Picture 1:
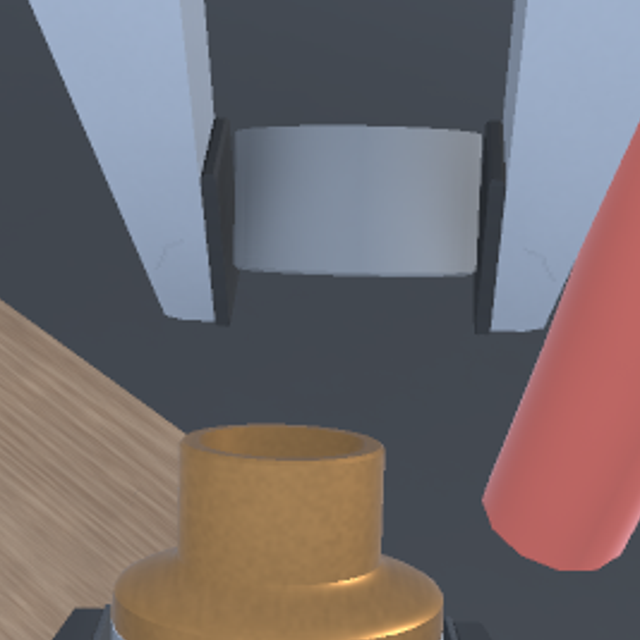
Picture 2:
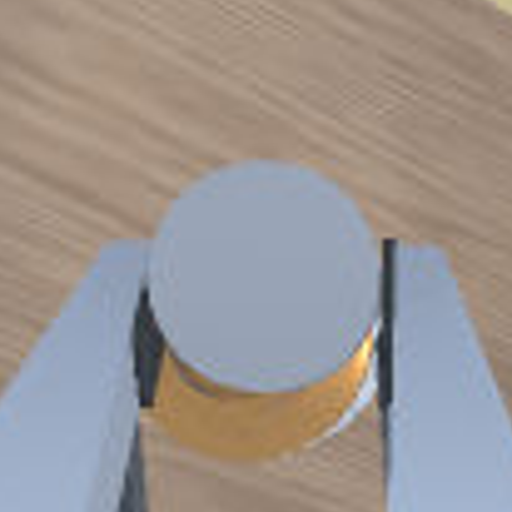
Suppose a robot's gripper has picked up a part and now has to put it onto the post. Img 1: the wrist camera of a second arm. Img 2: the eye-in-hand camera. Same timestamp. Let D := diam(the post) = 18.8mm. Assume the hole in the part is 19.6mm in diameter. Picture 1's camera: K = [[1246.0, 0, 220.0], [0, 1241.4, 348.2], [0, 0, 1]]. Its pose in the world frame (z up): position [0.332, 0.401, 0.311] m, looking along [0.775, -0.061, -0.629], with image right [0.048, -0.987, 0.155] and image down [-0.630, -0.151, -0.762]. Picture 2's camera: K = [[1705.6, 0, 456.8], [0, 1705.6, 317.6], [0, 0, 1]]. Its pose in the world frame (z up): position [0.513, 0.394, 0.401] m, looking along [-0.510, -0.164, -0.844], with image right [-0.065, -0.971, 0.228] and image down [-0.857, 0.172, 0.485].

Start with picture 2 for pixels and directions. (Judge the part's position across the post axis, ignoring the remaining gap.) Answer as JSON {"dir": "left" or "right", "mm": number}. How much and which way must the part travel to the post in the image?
{"dir": "left", "mm": 5.9}
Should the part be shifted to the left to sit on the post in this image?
Yes
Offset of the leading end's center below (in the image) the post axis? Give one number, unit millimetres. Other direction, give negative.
-4.6
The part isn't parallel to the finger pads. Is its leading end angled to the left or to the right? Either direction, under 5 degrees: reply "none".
none
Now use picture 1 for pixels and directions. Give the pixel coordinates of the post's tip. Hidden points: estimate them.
(281, 441)
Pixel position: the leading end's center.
(353, 270)
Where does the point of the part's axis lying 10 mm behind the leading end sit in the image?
(357, 161)
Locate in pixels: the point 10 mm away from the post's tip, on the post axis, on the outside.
(284, 332)
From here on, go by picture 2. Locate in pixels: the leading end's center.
(274, 283)
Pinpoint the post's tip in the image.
(234, 332)
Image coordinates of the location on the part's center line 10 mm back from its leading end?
(266, 277)
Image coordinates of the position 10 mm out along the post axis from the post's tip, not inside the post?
(223, 329)
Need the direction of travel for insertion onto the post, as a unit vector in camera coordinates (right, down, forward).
[-0.02, 0.04, 1.00]
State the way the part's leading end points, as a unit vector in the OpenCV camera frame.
[-0.02, 0.04, 1.00]
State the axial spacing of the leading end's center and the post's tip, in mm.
15.6 mm
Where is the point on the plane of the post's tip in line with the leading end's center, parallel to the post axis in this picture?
(286, 291)
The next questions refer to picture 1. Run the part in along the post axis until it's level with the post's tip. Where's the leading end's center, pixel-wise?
(347, 435)
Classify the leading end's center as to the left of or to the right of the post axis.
right
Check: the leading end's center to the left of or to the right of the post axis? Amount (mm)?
right, 6.1 mm
